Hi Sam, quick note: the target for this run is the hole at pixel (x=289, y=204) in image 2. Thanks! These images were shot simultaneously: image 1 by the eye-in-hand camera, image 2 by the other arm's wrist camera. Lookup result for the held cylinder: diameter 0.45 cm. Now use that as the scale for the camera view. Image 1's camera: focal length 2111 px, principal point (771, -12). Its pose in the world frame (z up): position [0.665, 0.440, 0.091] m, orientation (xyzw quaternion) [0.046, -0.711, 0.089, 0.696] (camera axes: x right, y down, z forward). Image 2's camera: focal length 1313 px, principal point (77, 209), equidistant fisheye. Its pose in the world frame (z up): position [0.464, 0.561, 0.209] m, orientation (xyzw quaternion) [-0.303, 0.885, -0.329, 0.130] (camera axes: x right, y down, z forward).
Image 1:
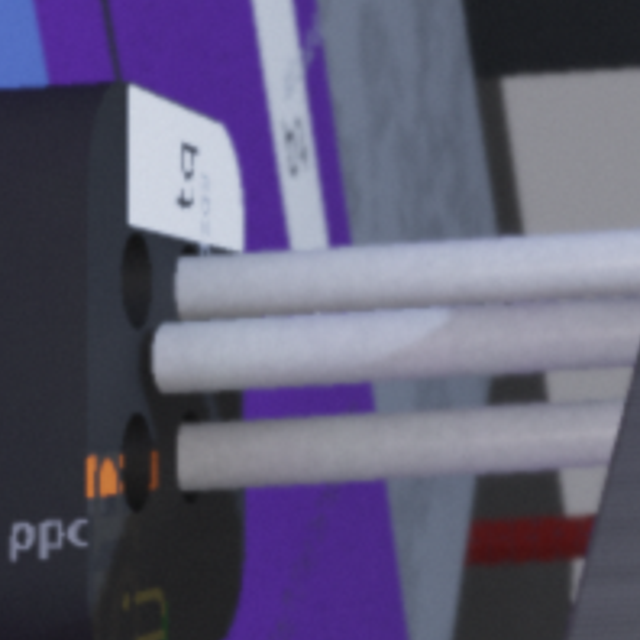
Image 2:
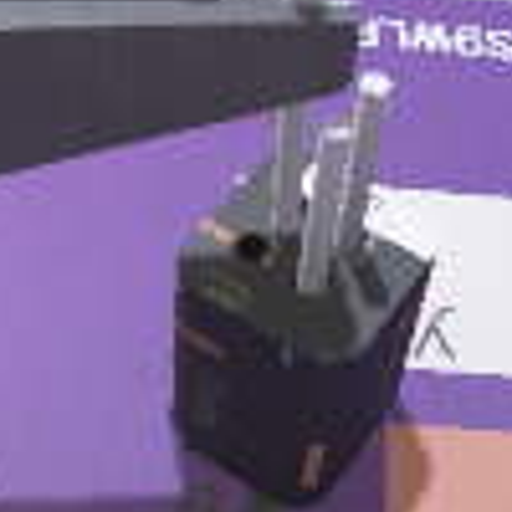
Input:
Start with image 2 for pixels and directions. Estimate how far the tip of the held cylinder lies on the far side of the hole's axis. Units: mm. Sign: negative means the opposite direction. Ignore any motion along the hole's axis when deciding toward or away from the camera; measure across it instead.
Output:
-5
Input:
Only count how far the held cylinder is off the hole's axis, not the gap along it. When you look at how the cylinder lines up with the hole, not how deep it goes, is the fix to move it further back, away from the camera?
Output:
Yes
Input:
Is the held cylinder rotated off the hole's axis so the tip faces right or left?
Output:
right
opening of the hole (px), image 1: (137, 280)
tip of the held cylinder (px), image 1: (165, 358)
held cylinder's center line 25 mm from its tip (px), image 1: (547, 336)
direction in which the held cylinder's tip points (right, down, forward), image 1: [-1.00, 0.07, 0.06]
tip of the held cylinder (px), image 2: (285, 224)
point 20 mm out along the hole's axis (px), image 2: (300, 118)
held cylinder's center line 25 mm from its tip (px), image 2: (293, 111)
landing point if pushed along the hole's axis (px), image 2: (285, 228)
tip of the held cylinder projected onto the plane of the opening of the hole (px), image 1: (148, 359)
